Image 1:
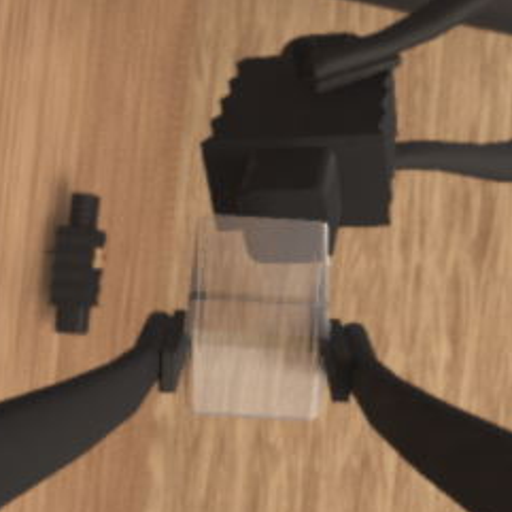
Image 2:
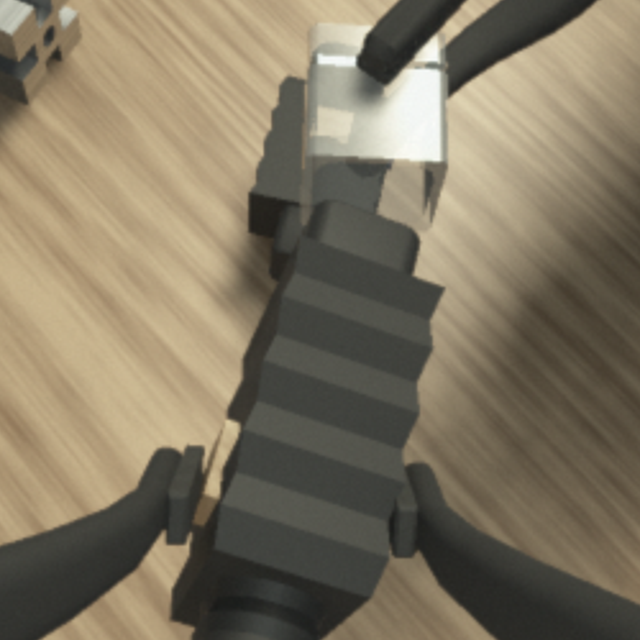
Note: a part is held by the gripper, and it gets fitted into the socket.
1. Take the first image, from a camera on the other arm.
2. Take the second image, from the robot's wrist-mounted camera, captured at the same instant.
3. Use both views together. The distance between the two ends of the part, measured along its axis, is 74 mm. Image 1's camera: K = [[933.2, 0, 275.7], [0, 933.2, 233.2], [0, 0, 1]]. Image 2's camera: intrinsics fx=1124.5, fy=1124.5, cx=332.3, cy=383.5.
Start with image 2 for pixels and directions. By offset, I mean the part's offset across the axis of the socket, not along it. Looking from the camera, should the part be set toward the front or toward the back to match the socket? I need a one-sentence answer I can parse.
It should be set toward the back.
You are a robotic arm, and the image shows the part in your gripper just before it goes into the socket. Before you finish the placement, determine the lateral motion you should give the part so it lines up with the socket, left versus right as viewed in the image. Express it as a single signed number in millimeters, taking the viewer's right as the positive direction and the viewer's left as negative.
+2 mm
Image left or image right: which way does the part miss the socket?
Image left
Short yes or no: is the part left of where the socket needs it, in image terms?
Yes
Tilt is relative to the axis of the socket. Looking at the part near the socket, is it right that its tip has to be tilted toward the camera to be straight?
Yes
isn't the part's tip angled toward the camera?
no
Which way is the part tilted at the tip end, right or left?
Right
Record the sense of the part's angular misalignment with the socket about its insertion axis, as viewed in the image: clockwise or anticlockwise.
clockwise
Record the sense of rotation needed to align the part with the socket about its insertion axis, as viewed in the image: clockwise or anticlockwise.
anticlockwise
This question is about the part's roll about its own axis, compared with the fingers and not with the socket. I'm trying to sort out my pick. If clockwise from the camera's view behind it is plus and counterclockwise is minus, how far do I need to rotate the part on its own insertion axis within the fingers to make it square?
-13°
